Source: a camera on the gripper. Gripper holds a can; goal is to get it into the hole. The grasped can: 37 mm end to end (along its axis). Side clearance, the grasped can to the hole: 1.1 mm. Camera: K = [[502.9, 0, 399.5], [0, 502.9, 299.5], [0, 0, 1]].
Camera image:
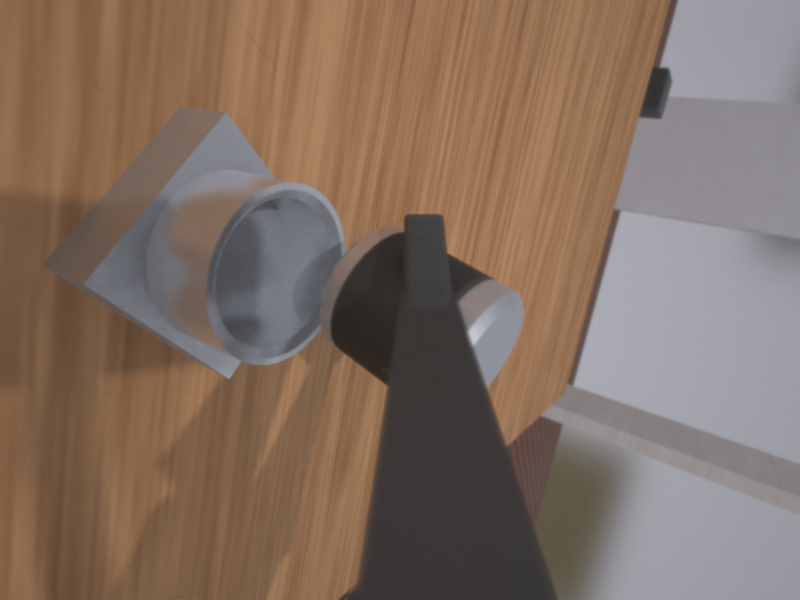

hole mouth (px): (286, 276)
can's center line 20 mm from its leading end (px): (425, 323)
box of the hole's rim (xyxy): [222, 199, 336, 350]
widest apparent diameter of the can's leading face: 118 px
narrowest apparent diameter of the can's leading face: 61 px
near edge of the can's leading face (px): (331, 272)
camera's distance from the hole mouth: 12.1 cm
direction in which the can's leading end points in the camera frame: [-0.75, -0.48, 0.45]
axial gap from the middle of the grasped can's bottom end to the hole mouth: 10 mm
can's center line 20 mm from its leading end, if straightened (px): (432, 304)
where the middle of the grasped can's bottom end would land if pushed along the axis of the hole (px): (334, 274)
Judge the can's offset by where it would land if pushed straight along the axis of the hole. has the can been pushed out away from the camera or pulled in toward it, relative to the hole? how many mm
pushed out away from the camera, 17 mm
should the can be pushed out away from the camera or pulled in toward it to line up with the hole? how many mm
pulled in toward the camera, 17 mm
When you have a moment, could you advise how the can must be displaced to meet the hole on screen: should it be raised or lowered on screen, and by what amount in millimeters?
Lowered, 4 mm
